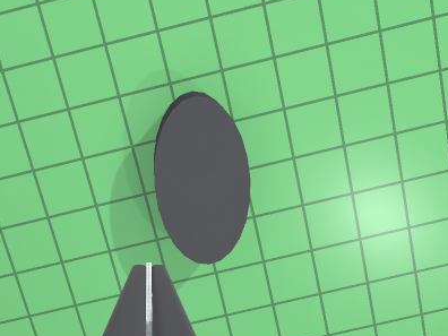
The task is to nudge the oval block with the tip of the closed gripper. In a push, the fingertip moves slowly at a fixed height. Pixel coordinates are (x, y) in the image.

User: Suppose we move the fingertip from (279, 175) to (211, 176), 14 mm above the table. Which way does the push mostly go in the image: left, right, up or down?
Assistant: left

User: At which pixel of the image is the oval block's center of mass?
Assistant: (200, 177)

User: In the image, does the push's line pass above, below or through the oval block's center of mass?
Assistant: Through it

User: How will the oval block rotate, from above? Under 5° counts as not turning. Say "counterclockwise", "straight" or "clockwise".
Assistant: straight
